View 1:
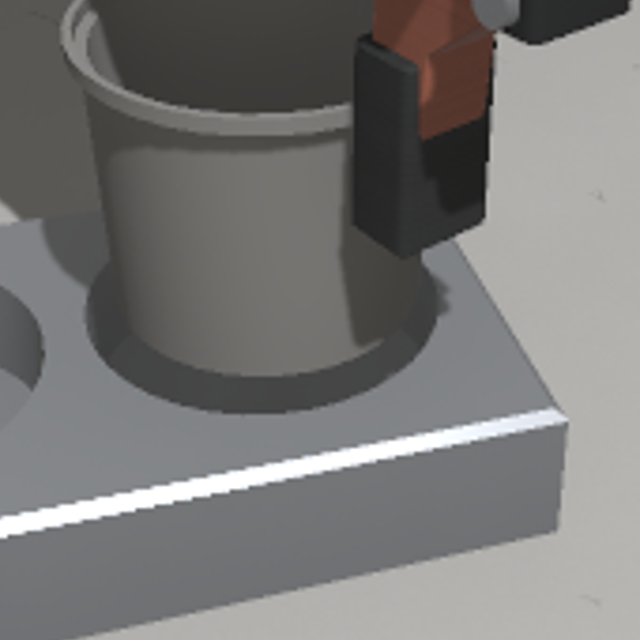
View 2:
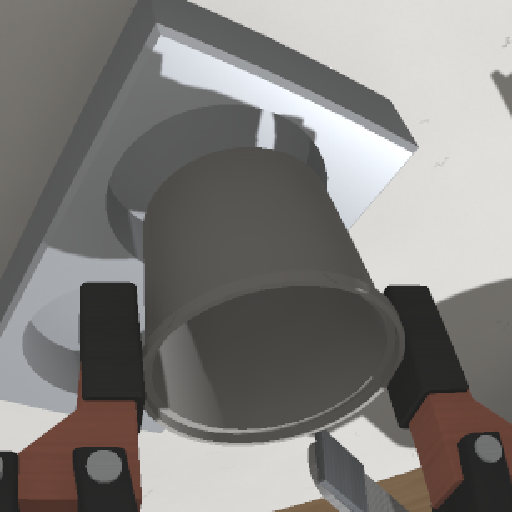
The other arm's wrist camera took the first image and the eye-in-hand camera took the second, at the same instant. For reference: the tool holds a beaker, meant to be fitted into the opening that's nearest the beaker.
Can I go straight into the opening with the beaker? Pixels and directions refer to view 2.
Yes. It's lined up and straight, so guide it straight in.
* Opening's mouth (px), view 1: [263, 300]
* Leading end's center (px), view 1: [268, 281]
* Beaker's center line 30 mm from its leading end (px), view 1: [263, 63]
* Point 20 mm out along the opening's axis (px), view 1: [259, 163]
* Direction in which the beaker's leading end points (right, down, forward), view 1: [-0.03, 0.86, 0.50]
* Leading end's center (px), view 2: [237, 224]
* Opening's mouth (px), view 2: [218, 200]
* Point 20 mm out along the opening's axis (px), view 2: [235, 274]
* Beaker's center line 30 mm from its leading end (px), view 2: [268, 349]
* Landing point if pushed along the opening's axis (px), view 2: [233, 206]
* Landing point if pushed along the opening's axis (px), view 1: [268, 316]

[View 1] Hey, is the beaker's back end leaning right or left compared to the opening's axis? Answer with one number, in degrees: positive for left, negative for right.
-0.1

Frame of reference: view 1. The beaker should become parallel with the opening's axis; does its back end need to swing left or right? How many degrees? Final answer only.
Left, 0.1°
